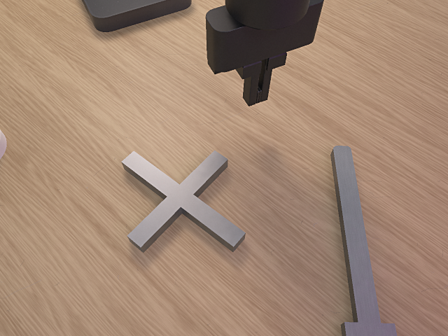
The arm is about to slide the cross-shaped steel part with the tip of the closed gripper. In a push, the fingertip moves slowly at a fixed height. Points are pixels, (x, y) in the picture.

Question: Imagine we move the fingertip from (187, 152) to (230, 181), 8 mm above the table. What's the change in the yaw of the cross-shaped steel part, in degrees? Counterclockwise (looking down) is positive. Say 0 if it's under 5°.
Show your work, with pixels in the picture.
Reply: In the picture, it goes mostly right.
The center of mass is at (180, 199).
The push's line passes above the center of mass.
Pushing right, above the center of mass, turns it clockwise.
Answer: -31
